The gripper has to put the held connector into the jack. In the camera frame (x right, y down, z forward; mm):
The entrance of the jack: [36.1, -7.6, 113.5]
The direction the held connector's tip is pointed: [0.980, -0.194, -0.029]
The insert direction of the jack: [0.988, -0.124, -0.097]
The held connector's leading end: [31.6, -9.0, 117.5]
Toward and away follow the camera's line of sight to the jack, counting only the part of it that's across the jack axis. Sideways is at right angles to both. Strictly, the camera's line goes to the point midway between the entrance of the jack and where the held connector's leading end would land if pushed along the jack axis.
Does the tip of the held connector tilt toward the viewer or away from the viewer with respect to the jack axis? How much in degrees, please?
4° away
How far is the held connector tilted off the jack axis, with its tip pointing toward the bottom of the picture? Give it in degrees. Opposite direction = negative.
-4
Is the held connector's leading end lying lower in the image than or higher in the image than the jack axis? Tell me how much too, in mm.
2 mm higher
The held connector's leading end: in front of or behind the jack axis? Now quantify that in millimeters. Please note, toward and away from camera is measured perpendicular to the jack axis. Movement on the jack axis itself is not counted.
4 mm behind
